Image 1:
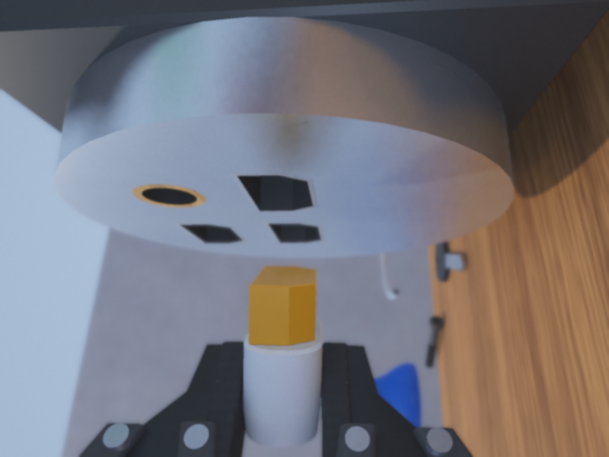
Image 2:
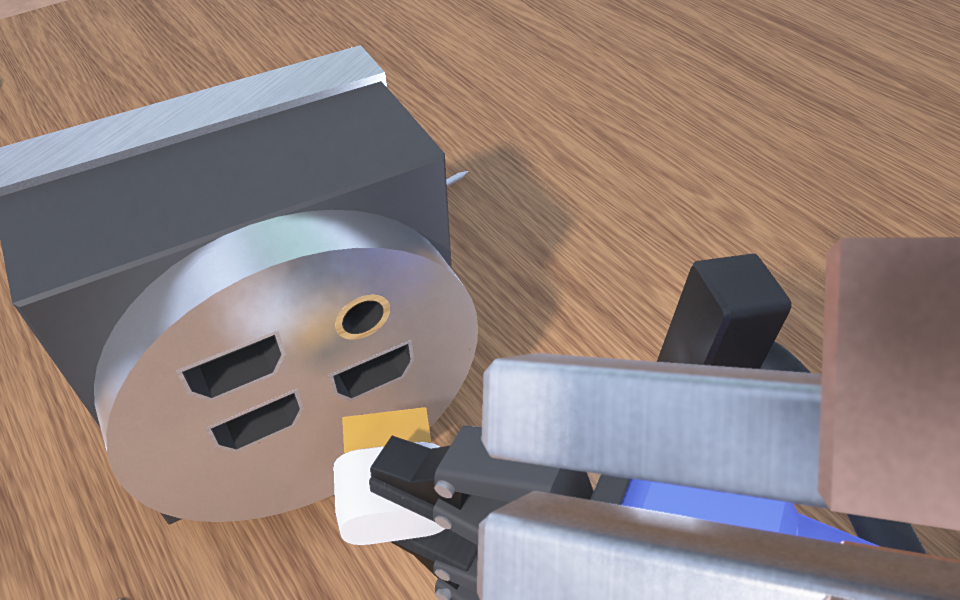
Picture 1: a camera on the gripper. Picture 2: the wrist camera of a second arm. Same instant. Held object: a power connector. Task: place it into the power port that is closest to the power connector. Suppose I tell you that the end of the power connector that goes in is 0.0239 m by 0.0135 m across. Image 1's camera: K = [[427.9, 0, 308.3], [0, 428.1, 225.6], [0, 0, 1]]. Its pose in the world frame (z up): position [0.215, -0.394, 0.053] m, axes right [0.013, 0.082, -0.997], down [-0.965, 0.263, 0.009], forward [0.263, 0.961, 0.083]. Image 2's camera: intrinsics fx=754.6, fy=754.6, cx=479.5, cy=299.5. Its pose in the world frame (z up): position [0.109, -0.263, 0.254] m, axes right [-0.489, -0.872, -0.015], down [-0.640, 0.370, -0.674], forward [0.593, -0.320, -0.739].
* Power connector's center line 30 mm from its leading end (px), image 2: (395, 517)
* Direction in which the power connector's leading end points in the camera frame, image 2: [-0.17, -0.70, 0.69]
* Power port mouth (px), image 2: (374, 373)
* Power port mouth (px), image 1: (280, 195)
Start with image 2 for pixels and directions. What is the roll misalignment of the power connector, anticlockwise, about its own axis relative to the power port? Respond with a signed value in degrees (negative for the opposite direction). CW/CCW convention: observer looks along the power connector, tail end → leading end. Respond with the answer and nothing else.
-3.6
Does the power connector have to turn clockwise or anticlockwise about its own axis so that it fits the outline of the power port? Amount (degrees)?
Anticlockwise, 3.6°
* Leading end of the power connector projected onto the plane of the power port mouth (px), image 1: (289, 201)
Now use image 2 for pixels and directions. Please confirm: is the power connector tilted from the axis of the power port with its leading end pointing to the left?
No
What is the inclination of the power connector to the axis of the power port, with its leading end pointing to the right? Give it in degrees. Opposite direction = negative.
18.6
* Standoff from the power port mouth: 17.9 mm
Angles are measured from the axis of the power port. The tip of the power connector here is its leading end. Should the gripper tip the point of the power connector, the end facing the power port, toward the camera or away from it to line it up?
Toward the camera
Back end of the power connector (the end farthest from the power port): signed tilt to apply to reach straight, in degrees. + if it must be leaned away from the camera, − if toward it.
6.0°
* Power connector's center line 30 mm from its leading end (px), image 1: (284, 400)
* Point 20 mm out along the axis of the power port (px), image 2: (401, 421)
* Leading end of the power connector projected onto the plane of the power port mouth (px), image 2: (361, 382)
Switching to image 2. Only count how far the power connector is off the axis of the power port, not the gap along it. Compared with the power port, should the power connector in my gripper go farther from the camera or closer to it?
It should go closer to the camera.
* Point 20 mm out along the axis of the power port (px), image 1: (277, 281)
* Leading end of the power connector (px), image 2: (385, 425)
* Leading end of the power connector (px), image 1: (287, 274)
